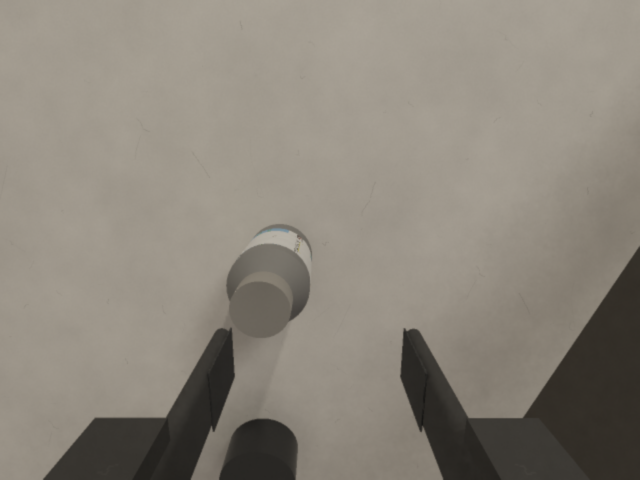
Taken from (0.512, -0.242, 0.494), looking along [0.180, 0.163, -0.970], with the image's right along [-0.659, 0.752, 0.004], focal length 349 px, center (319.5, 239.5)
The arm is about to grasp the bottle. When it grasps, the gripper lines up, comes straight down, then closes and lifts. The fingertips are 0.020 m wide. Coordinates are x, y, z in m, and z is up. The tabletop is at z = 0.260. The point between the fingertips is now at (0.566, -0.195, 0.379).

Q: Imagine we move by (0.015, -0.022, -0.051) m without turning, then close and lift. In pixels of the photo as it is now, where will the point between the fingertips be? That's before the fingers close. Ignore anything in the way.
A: (265, 291)

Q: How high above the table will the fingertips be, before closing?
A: 0.068 m

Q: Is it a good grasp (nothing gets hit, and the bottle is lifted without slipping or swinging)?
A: Yes
